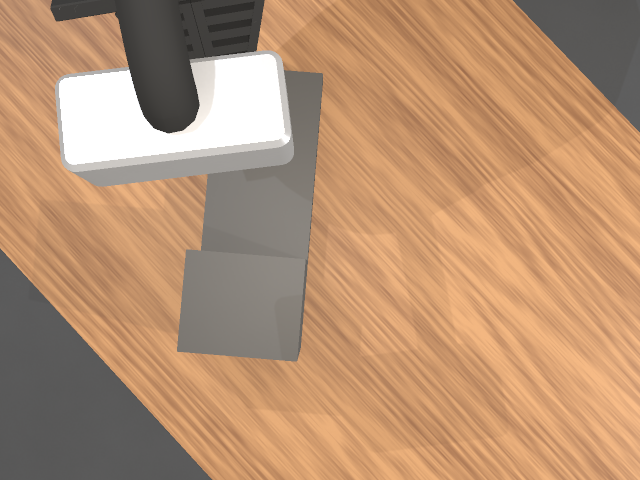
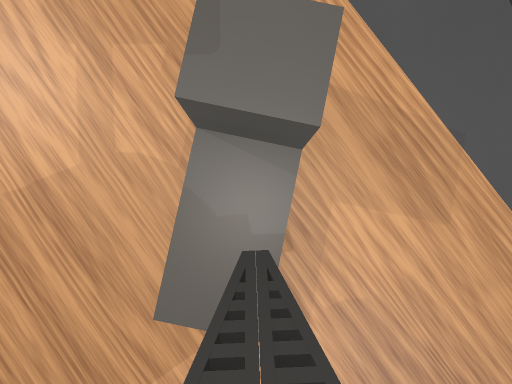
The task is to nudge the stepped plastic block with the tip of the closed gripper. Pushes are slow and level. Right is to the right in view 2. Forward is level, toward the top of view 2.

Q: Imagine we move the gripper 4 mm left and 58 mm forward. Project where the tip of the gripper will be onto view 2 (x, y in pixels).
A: (244, 107)

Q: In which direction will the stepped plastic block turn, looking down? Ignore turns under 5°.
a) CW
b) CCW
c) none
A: c

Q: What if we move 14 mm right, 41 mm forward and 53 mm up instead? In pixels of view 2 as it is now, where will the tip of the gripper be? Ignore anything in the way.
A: (329, 94)

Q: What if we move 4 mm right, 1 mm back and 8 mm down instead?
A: (265, 262)

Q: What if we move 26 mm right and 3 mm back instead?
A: (326, 271)
